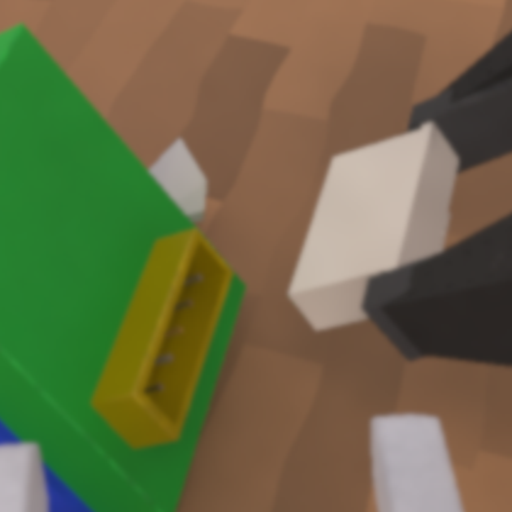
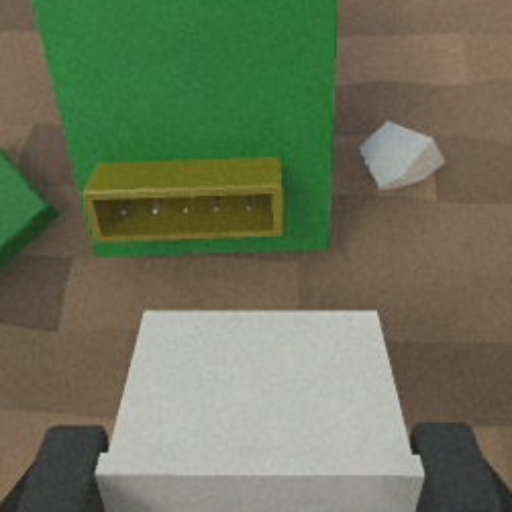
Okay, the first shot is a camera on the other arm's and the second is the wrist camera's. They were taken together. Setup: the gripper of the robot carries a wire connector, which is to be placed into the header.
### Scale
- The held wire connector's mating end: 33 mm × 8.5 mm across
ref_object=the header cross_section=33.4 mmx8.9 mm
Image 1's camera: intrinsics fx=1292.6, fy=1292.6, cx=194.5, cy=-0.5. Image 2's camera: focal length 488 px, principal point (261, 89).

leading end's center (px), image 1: (323, 239)
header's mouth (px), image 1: (187, 328)
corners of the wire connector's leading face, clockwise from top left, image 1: (332, 157), (356, 191), (314, 330), (286, 295)
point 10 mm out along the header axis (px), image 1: (234, 316)
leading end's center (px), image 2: (260, 329)
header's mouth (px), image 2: (185, 215)
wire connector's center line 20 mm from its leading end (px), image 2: (259, 491)
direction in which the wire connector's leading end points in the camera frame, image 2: [0.00, -0.45, 0.89]
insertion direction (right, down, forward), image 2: [-0.01, -0.45, 0.90]
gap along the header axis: 23.9 mm
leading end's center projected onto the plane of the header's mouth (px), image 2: (259, 218)
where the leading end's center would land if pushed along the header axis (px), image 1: (213, 271)

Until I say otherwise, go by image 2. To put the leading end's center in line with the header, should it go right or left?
left

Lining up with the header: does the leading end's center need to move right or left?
left

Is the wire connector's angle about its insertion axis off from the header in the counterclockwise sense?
No.

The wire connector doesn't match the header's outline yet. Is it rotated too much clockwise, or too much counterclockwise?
It's rotated too much clockwise.

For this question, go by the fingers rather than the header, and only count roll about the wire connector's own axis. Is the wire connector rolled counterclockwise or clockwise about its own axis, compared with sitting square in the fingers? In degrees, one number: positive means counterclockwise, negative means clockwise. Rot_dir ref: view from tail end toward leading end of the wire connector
0
